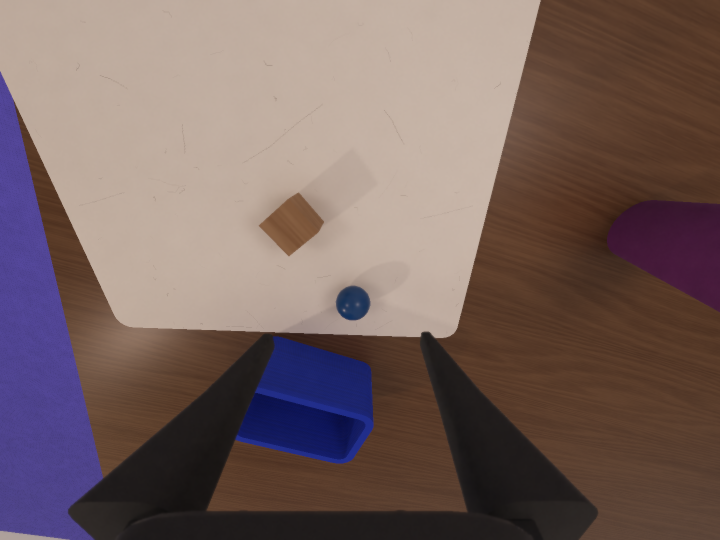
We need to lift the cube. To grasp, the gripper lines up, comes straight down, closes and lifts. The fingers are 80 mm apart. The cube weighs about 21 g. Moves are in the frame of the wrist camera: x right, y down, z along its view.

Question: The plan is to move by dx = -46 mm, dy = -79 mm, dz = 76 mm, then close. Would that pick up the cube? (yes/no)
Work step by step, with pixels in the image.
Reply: Open fingertips: [251, 223] and [344, 221]
Their height above the table: 11 mm
Way in: clear.
The fingers overlap it by 22 mm from their tips.
Width at the pads: 45 mm
Once gripped, the pads press on it head-on.
Weight: about 21 g
Center of mass: [293, 223], 1 mm horizontally from the middle of where it's gripped
The pads can hold that.
Answer: yes
